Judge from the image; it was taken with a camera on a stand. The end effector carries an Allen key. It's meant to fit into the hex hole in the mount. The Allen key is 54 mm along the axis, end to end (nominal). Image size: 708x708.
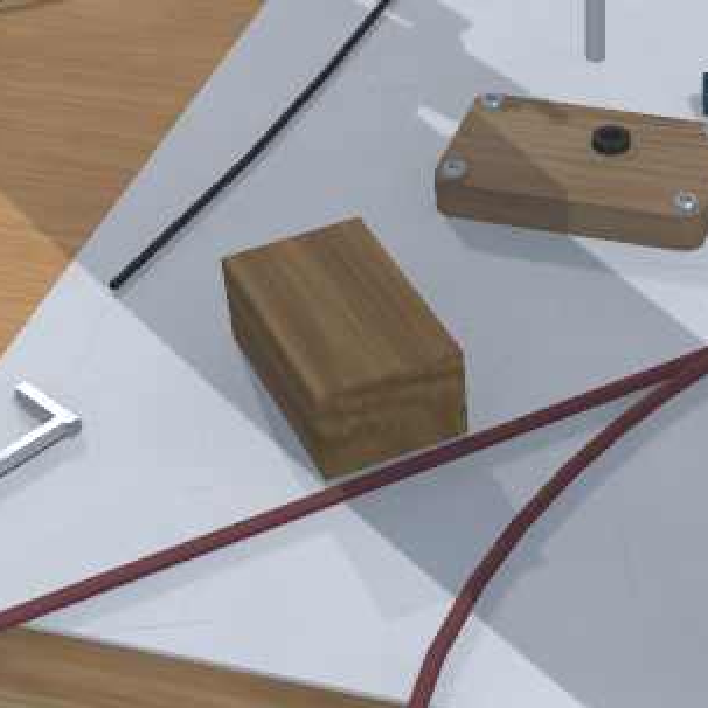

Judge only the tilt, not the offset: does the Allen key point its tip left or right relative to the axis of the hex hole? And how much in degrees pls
0°

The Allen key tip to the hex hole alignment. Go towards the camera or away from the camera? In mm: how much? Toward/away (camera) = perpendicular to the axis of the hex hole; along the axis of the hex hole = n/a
Towards, 1 mm

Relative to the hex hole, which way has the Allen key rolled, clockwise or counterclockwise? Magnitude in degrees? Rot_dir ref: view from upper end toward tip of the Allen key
Hard to tell from this view: somewhere between 16° clockwise and 33° counterclockwise. I'd look again from closer, or from another side.

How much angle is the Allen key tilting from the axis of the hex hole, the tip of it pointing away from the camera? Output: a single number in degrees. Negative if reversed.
0

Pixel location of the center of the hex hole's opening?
(611,135)

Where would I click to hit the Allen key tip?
(595,58)

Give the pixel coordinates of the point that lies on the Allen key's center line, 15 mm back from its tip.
(595,7)

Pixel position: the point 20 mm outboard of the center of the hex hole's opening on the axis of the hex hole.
(611,70)

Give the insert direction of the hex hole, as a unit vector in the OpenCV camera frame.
[0.03, 0.71, 0.70]

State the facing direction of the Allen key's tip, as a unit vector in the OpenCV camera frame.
[0.03, 0.71, 0.70]

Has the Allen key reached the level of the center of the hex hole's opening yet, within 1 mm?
No

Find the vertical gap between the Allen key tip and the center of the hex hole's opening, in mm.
23 mm

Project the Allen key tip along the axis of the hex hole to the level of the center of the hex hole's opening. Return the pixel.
(595,134)
